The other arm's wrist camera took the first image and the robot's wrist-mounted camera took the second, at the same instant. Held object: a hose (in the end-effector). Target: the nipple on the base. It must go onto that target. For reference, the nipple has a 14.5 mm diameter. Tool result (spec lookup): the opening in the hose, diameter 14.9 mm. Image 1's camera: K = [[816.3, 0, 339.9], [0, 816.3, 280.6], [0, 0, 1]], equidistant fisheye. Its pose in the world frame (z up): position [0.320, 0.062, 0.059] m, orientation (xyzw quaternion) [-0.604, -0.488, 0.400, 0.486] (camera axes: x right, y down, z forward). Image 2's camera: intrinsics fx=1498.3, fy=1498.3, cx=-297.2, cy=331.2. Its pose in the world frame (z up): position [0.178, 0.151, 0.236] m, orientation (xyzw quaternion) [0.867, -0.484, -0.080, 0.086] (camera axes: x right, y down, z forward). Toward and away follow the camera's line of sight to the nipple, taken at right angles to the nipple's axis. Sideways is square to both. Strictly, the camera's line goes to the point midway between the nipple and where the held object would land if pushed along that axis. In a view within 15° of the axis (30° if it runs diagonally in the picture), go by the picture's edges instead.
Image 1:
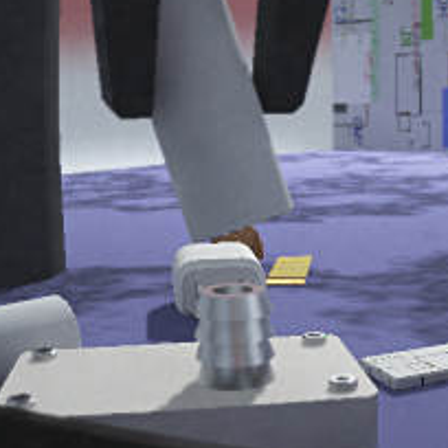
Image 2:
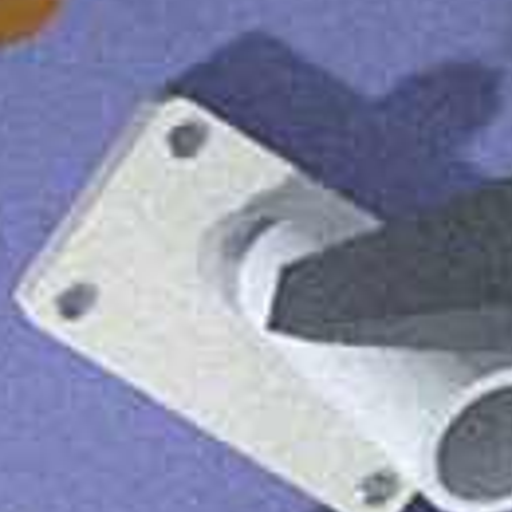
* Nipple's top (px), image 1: (232, 289)
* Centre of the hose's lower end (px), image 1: (243, 226)
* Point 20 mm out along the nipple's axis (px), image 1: (228, 175)
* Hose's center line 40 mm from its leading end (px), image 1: (171, 7)
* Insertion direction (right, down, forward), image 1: [0.01, 0.98, 0.21]
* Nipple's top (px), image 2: (280, 277)
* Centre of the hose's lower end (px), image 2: (304, 272)
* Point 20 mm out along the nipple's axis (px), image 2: (330, 308)
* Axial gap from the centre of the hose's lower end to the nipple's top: 0.0114 m
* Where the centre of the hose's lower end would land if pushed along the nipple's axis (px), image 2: (276, 257)
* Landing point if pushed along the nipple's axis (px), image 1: (245, 291)
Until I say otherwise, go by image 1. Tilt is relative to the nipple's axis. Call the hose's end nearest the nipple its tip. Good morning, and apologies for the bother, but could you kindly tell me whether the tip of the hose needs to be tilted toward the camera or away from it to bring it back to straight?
Away
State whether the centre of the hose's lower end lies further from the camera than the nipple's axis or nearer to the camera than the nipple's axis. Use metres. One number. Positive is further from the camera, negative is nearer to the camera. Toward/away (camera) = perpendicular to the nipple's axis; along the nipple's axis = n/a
-0.0019
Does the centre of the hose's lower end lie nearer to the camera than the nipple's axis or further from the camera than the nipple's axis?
Nearer
